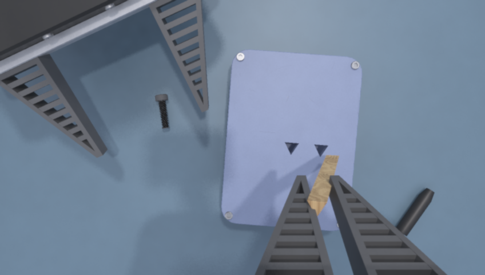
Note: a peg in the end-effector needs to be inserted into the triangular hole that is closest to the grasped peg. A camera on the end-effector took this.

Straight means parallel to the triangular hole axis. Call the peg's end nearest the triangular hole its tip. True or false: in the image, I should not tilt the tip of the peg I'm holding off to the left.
False

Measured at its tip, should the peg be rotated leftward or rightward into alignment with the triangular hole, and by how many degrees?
Leftward, 19°

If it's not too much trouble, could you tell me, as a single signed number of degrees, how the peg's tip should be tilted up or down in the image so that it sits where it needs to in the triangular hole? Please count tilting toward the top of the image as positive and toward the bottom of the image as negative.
-8°

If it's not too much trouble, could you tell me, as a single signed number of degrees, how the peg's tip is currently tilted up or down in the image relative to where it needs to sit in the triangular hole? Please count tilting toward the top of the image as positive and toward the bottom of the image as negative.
+8°

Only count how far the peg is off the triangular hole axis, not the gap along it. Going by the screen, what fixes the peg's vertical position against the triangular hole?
Bring it higher

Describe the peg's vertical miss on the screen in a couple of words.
Too far down

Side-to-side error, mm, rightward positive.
3.3 mm

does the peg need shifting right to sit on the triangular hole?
no

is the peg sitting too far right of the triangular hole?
yes
